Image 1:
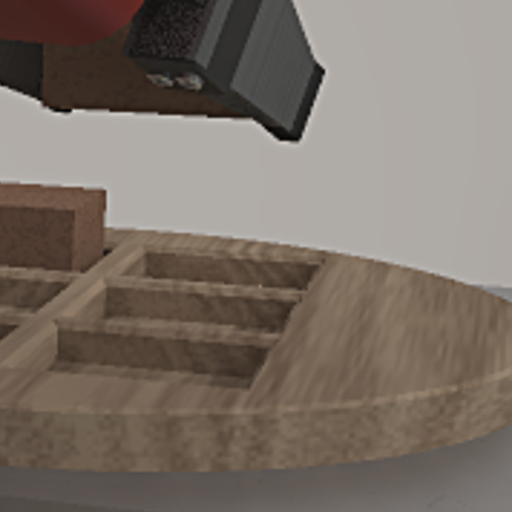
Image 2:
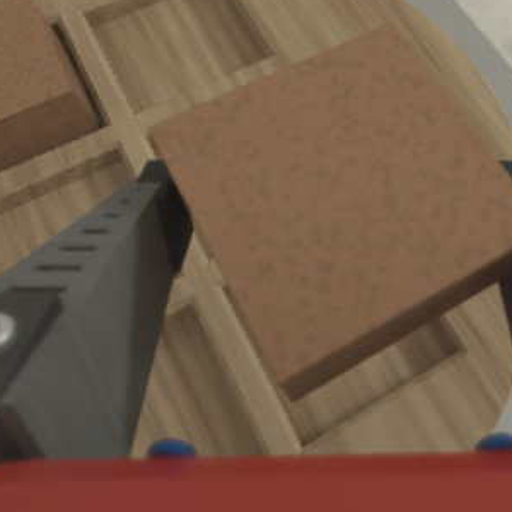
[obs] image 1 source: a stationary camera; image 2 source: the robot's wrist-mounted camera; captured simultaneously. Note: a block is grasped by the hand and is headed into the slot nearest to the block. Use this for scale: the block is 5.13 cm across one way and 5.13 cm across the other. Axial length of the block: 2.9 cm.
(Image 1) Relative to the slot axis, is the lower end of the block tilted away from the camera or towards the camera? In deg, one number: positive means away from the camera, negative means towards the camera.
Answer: 0

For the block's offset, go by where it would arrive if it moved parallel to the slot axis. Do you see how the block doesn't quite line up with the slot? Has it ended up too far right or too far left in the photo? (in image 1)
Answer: It's ended up too far right.

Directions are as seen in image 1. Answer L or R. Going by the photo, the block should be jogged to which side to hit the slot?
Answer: L

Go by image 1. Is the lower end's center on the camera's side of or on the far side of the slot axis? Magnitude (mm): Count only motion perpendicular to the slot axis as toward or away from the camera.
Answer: Far side, 1.5 mm

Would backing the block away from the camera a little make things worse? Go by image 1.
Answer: Yes

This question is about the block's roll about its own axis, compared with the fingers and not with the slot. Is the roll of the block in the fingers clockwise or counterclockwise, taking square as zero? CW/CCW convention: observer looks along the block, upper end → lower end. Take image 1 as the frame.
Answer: Counterclockwise
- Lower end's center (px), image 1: (163, 104)
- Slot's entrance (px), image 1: (143, 352)
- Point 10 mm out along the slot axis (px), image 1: (145, 313)
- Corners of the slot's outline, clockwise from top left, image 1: (7, 365), (58, 321), (270, 339), (242, 387)
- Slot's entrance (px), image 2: (338, 317)
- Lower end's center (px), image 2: (341, 238)
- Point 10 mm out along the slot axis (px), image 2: (338, 309)
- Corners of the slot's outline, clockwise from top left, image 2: (219, 285), (369, 208), (460, 350), (301, 447)
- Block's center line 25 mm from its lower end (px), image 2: (342, 187)
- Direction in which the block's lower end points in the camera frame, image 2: [-0.03, 0.40, 0.92]
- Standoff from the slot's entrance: 63.4 mm
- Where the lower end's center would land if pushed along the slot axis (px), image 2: (340, 310)
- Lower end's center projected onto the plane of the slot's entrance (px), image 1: (152, 351)

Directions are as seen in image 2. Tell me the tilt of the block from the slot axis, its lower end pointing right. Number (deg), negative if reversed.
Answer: 0
